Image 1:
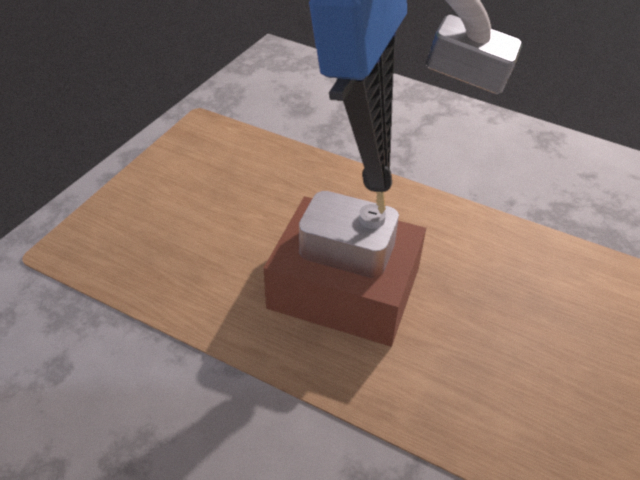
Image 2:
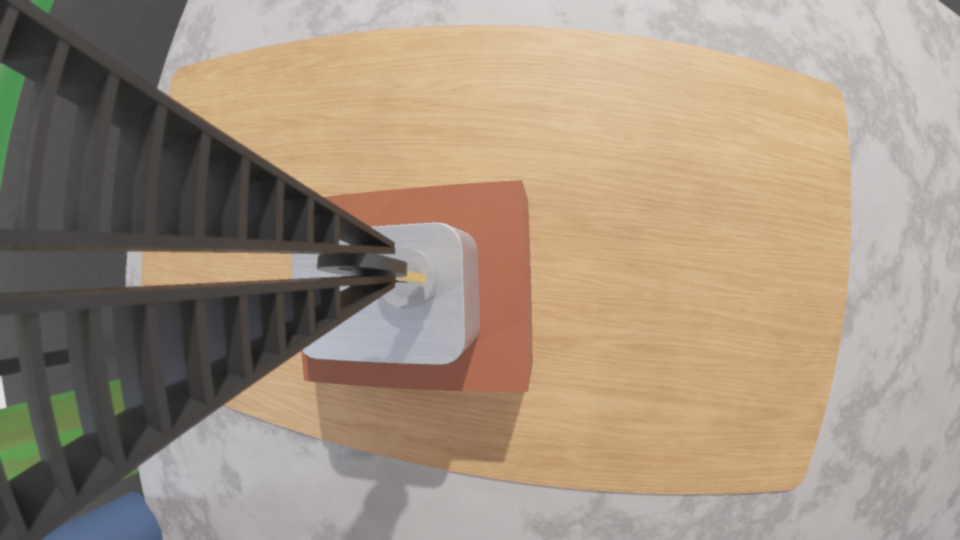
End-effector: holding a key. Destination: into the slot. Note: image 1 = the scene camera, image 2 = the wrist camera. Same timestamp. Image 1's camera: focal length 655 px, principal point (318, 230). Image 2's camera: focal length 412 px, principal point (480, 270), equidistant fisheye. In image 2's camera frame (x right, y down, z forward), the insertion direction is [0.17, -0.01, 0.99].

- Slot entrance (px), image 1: (372, 213)
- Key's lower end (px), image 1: (381, 213)
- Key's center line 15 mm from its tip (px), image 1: (379, 195)
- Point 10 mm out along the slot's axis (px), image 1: (373, 203)
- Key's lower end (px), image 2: (422, 280)
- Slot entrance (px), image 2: (404, 278)
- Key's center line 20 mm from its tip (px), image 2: (384, 271)
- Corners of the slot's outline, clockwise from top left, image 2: (394, 275), (414, 274), (414, 282), (395, 282)
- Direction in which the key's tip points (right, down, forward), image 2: [0.40, 0.14, 0.90]
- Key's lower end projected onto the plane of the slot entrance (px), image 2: (424, 279)
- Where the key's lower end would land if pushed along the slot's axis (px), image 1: (381, 215)

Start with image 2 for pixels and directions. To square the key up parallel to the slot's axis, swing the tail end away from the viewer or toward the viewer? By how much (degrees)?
Toward, 14 degrees

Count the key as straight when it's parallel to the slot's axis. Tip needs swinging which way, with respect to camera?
Away from the camera.

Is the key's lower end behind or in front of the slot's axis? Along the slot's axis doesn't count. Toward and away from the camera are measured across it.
In front

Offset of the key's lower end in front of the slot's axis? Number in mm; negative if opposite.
7.0

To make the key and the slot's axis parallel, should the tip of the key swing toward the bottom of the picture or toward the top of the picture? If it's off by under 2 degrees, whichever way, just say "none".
Up

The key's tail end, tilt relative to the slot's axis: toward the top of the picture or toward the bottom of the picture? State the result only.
Up

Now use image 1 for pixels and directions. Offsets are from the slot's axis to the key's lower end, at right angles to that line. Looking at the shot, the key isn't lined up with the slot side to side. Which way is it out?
Right

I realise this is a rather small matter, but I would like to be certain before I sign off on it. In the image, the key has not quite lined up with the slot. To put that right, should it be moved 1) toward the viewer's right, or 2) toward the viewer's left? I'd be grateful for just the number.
2
